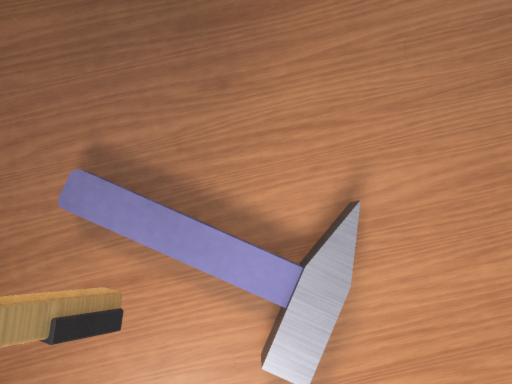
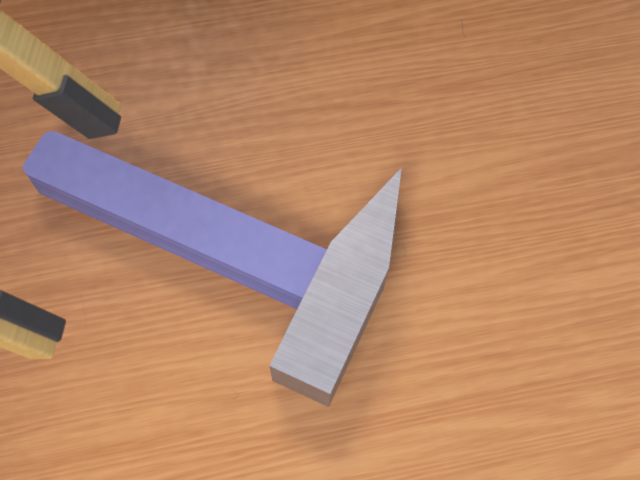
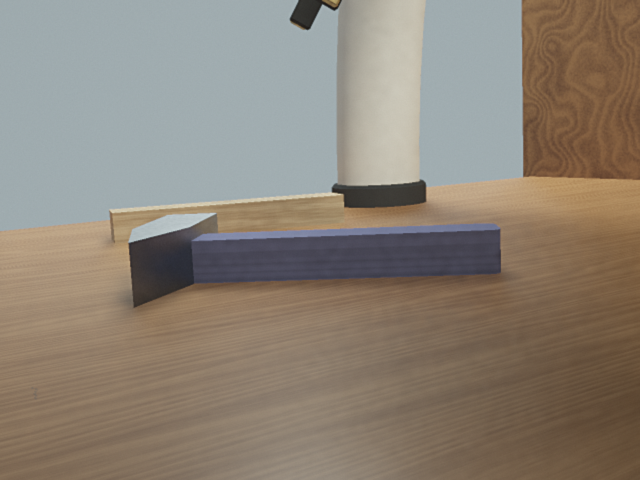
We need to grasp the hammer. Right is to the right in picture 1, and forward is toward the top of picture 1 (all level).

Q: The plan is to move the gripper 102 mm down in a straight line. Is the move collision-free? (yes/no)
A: yes
